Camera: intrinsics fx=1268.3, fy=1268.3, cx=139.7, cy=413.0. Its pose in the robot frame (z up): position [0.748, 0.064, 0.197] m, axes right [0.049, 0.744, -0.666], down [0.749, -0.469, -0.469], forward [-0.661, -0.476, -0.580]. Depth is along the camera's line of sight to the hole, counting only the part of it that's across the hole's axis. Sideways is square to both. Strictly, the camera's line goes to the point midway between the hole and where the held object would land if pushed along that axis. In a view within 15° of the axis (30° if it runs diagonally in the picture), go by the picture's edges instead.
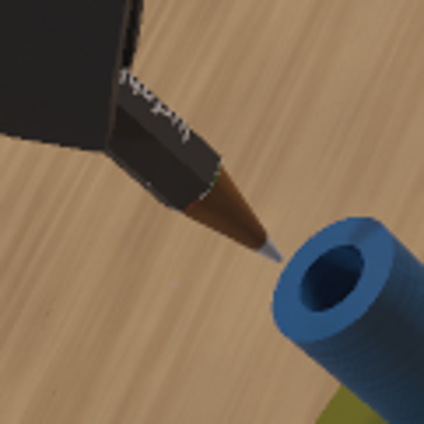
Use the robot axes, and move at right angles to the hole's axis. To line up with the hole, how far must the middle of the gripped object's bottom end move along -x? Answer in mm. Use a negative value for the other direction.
-1.1
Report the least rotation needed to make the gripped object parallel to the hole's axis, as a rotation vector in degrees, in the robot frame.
[-2, 4, 0]
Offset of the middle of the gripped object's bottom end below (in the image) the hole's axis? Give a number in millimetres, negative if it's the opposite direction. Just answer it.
2.7
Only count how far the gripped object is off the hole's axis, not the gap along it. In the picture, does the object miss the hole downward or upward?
It misses downward in the picture.
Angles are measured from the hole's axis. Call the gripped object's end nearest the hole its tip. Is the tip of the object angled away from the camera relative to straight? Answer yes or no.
no
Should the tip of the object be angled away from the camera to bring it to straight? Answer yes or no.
yes
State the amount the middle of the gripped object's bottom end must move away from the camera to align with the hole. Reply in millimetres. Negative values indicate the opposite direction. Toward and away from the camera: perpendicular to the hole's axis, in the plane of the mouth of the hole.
-2.3
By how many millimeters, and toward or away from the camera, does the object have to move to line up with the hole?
2.3 mm toward the camera.
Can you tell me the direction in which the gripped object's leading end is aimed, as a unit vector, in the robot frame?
[0.07, 0.03, -1.00]
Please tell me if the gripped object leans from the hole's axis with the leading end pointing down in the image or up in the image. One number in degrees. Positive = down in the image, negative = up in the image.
0
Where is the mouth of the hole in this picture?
(330, 278)
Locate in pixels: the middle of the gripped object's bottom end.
(280, 260)
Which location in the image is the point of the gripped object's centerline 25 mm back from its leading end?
(149, 143)
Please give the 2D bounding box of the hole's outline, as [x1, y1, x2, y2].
[299, 245, 363, 311]
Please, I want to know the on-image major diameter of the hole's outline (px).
80 px
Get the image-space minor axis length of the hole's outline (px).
48 px
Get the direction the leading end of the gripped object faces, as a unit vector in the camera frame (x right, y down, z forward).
[0.69, 0.51, 0.51]
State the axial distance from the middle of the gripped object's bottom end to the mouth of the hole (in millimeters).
6.4 mm
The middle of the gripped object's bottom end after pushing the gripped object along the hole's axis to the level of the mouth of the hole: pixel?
(309, 285)
